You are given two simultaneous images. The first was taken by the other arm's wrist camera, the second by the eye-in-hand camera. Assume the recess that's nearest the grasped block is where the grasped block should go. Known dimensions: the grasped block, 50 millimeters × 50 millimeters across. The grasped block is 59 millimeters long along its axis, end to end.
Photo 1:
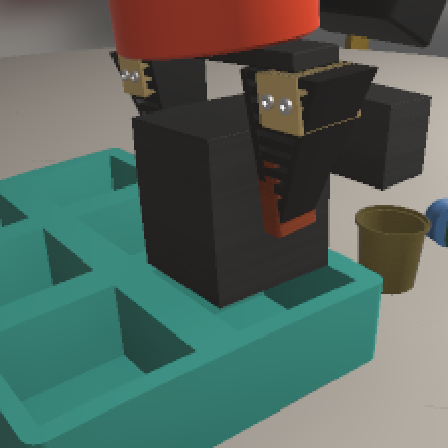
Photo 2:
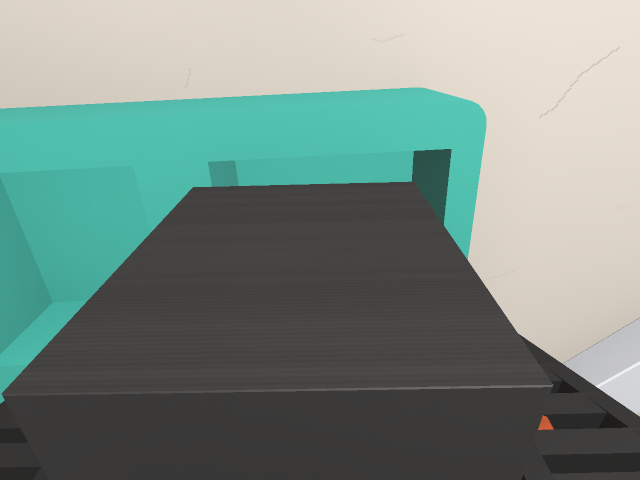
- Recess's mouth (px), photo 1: [252, 274]
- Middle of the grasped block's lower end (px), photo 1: [235, 262]
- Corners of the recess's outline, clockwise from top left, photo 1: [151, 271], [263, 231], [356, 280], [238, 331]
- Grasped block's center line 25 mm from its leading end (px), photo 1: [232, 202]
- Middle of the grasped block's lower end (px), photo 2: [307, 278]
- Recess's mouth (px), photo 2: [333, 262]
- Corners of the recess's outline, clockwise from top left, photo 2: [207, 161], [451, 148], [431, 339], [240, 351]
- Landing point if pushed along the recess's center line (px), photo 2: [307, 272]
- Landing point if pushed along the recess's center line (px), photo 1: [236, 269]
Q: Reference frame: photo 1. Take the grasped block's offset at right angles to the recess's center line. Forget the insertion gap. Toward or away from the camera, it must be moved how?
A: Toward the camera
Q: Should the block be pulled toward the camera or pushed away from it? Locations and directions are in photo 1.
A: pulled
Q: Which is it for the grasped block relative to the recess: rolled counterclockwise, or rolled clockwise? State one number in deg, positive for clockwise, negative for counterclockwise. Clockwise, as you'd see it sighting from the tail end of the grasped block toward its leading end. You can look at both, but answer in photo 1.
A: 1
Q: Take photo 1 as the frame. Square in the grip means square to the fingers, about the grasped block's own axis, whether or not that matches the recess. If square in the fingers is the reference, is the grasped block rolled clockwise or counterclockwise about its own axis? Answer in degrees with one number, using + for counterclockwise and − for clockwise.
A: -1
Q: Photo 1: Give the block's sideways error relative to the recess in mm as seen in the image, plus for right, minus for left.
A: -6.3 mm
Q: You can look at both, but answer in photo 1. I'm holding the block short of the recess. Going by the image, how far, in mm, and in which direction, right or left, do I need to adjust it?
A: 6.3 mm, right
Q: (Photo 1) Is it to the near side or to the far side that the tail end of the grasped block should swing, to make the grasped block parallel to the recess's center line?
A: Near side
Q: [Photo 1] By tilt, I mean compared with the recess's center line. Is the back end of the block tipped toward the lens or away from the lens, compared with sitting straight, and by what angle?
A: Away from the lens, 2°
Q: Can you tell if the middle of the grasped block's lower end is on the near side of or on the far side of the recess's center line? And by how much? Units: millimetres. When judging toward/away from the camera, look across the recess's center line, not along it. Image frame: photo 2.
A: Far side, 2.3 mm
